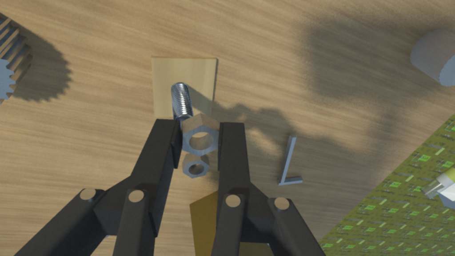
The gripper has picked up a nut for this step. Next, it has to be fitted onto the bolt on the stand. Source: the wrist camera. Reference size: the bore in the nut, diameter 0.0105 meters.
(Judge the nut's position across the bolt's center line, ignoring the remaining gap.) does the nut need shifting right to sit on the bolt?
no

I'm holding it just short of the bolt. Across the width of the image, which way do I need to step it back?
To the left.

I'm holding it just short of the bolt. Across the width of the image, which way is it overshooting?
To the right.
